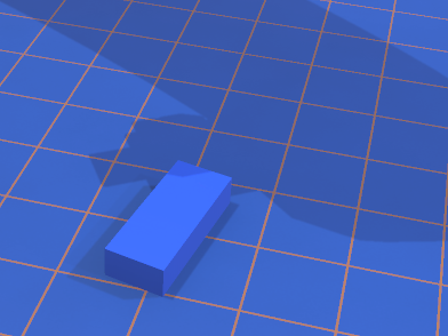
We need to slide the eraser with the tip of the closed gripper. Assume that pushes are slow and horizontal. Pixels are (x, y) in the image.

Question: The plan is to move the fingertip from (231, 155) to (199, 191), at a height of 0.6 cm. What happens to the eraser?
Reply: It slides along with almost no turn.
